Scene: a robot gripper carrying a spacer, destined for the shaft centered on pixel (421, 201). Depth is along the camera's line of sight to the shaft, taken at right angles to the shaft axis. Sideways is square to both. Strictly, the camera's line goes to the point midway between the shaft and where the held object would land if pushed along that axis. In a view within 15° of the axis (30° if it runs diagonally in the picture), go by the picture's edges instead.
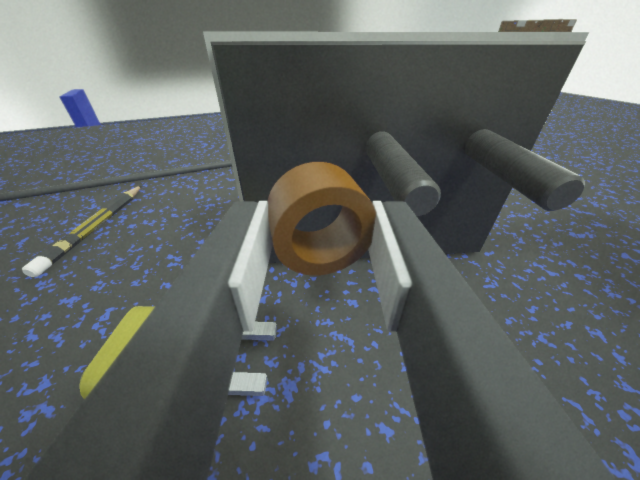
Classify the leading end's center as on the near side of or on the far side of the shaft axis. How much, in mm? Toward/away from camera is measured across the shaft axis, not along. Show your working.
Leading end at (313, 206), shaft at (421, 201)
Gap along the axis ≈ 3.4 mm
Pushed straight on, it lands at (312, 200)
Its miss has a component of 45.9 px to the near side
Scale that way ≈ 2.86 px/mm
Offset = 45.9 / 2.86 = 16.0 mm
=> 16.0 mm to the near side
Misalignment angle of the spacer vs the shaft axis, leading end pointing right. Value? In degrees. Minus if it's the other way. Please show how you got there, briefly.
Leading end at (313, 206)
10 mm back along its center line: (323, 226)
If it were straight, that would be at (316, 227)
The difference has a component of 6.3 px right
At about 3.96 px/mm, that's 6.3 / 3.96 = 1.6 mm
Its back end leans asin(1.6 / 10) = 9° that way, so its leading end points left
=> -9
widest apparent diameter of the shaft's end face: 38 px
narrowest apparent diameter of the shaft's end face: 27 px
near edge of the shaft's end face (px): (417, 187)
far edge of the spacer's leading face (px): (331, 236)
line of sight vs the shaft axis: 39 deg
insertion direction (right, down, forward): [-0.08, -0.62, 0.78]
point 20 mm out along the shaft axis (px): (452, 243)
